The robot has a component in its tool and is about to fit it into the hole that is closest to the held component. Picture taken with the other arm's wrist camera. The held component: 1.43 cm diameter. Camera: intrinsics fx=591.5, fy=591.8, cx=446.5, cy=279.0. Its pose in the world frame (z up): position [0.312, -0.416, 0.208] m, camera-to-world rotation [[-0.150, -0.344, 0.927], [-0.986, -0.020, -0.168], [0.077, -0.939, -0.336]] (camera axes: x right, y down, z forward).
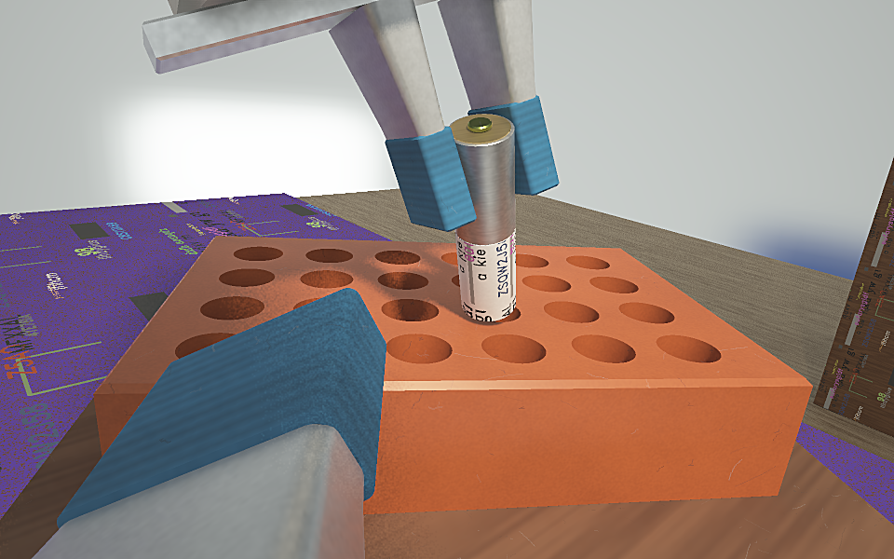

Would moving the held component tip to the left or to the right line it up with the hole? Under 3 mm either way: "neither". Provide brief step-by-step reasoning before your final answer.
Bottom at (488, 303), hole at (492, 310)
Gap along the axis ≈ 4.1 mm
Pushed straight in, it lands at (487, 317)
Its miss has a component of 4.6 px to the left
Scale that way ≈ 3.73 px/mm
Offset = 4.6 / 3.73 = 1.2 mm
Answer: neither
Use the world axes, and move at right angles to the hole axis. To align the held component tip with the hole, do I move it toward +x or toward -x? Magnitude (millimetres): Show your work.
Move to the right ≈ 1.2 mm, along [-0.26, -0.97, 0.00]
Move away from the viewer ≈ 5.3 mm, along [0.97, -0.26, 0.00]
x: 1.2 × -0.26 + 5.3 × 0.97 = 4.8 mm
Answer: 4.8 mm +x
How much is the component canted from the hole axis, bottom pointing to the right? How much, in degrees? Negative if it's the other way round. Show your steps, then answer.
Bottom at (488, 303)
50 mm back along its center line: (480, 127)
If it were straight, that would be at (510, 105)
The difference has a component of 25.6 px to the left
At about 4.53 px/mm, that's 25.6 / 4.53 = 5.7 mm
Its upper end leans asin(5.7 / 50) = 7° that way, so its bottom points to the right
Answer: 7
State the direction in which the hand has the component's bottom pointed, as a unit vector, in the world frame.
[0.33, -0.21, -0.92]
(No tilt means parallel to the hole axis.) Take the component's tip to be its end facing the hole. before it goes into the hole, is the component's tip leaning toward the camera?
no
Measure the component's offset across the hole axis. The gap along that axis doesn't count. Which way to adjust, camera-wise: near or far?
Far.
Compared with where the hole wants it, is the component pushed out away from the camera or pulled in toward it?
Pulled in
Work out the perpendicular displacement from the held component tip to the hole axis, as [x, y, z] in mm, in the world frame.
[4.8, -2.6, 0.0]
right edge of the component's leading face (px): (516, 304)
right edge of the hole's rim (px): (520, 313)
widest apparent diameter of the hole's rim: 56 px
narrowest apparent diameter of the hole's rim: 21 px
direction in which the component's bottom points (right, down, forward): [0.08, 0.75, 0.65]
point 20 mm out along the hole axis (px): (500, 240)
